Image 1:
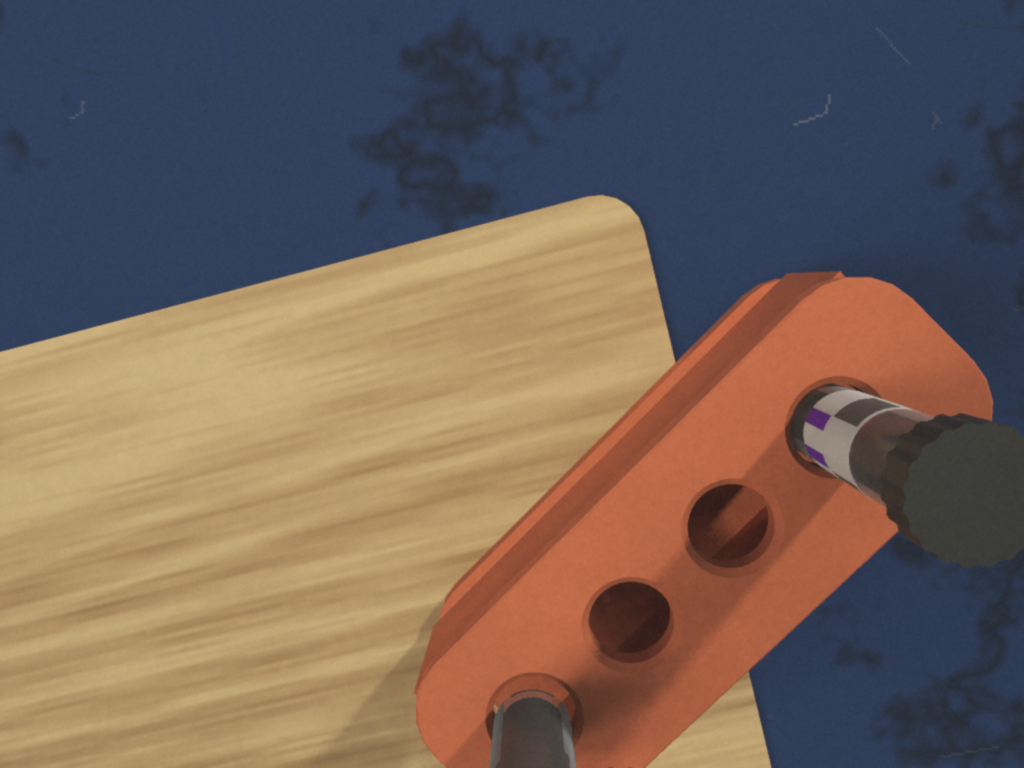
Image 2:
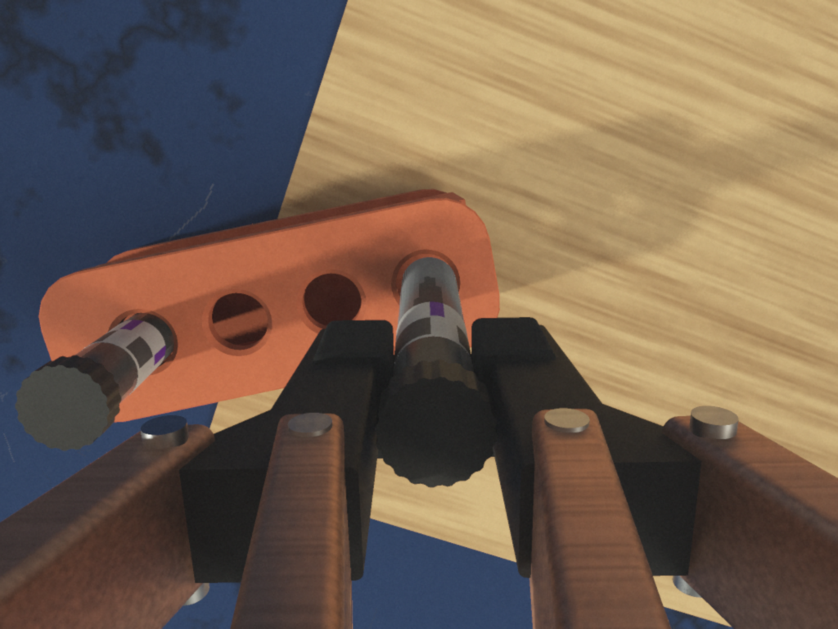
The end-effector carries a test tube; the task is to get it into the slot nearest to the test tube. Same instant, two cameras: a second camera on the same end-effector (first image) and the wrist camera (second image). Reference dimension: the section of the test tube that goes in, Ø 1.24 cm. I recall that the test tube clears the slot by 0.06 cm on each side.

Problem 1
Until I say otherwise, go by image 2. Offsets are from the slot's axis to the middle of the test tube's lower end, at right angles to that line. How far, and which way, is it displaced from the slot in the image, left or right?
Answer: 0.7 mm right
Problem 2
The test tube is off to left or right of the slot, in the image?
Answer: Right
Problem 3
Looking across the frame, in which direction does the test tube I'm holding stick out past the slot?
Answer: To the right.
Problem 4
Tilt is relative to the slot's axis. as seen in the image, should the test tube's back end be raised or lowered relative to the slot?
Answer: it should be raised.
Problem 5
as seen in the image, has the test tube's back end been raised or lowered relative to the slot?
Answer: it's been lowered.
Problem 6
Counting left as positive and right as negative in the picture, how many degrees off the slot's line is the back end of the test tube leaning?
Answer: 3.4°
